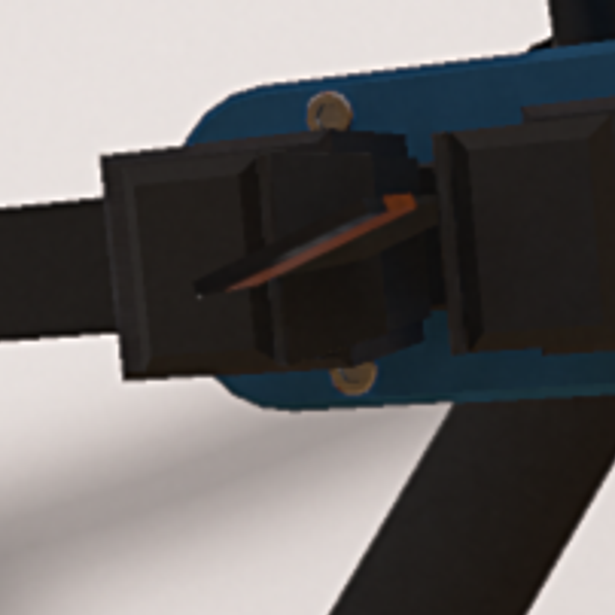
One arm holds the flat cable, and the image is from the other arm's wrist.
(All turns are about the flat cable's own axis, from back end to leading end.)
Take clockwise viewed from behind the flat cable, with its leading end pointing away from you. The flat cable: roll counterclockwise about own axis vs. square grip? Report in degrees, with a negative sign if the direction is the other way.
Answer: -20
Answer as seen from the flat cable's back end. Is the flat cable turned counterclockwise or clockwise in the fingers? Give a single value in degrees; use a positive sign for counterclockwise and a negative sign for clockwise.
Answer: -20
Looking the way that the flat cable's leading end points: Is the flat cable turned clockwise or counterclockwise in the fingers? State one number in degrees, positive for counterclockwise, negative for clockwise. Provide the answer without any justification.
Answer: -20
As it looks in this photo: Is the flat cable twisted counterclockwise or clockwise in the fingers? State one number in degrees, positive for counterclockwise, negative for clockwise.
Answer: 20
